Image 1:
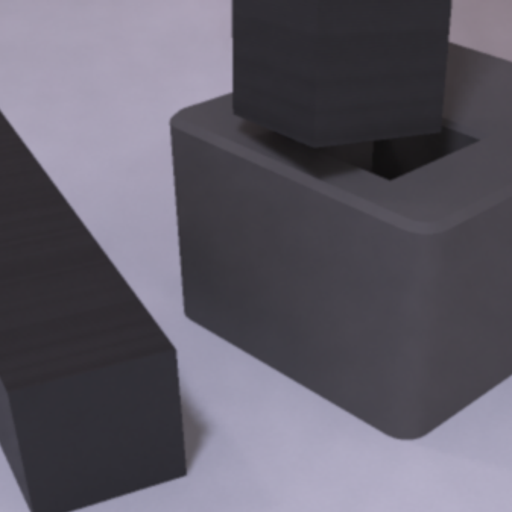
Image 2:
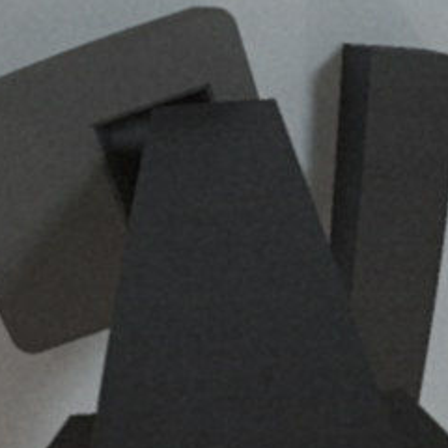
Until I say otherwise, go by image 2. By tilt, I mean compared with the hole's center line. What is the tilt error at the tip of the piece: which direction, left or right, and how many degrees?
Right, 5°
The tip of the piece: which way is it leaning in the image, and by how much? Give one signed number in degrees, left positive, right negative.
-5°
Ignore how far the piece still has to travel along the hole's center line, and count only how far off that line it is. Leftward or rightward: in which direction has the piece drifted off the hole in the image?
Rightward
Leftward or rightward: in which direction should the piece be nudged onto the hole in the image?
Leftward
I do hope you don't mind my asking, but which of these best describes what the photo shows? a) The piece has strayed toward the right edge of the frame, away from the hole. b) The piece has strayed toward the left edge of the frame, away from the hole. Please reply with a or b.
a
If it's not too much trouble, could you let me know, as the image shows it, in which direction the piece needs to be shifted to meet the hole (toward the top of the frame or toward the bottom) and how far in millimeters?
Toward the bottom of the frame, 1 mm
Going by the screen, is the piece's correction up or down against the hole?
The correction is down on the screen.
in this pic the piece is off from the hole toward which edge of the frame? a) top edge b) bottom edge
a
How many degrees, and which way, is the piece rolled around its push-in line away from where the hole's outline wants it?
13° clockwise.
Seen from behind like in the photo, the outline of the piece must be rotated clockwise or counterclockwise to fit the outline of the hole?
counterclockwise
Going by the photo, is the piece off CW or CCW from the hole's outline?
It's off 13° CW.
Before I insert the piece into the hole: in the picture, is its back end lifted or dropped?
Dropped
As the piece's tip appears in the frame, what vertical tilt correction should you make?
Tip tilted down
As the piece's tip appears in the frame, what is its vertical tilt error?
Tip tilted up
